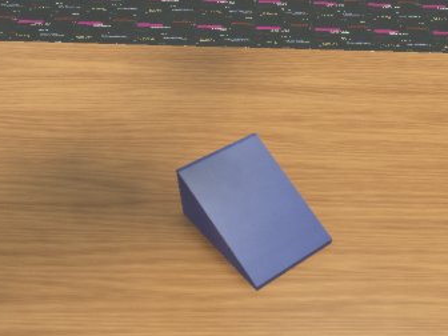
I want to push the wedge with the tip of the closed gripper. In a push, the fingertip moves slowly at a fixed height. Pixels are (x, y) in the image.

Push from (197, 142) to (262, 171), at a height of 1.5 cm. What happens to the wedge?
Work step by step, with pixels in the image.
In the image, it goes mostly right.
The center of mass is at (245, 204). Projected to the push's height, it's at (245, 195).
The push's line passes above the center of mass.
Pushing right, above the center of mass, turns it clockwise.
Answer: It slides, and turns clockwise by about 40° (seen from above).
